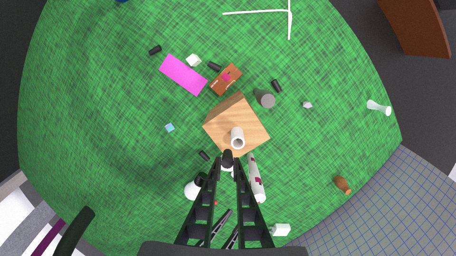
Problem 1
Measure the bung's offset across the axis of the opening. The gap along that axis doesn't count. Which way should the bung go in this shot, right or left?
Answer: It should go right.

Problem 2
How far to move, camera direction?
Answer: 7.0 mm toward the camera.

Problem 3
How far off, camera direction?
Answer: 7.0 mm too far from the camera.

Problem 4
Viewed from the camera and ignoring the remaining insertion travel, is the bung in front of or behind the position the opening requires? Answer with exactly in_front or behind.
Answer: behind
